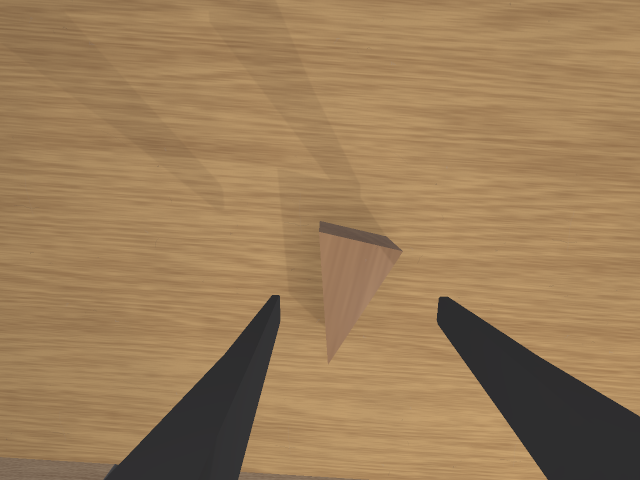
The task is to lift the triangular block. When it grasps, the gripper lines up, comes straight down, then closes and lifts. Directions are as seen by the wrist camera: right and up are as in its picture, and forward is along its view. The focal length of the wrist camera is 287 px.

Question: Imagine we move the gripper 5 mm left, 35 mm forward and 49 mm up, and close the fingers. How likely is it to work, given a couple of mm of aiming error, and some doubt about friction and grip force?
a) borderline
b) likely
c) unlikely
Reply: a

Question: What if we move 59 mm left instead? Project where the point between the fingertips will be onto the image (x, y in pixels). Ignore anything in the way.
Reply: (238, 308)

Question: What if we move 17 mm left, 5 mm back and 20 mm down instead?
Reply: (324, 353)

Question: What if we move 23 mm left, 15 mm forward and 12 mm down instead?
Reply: (312, 324)

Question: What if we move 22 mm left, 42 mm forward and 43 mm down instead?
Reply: (315, 359)
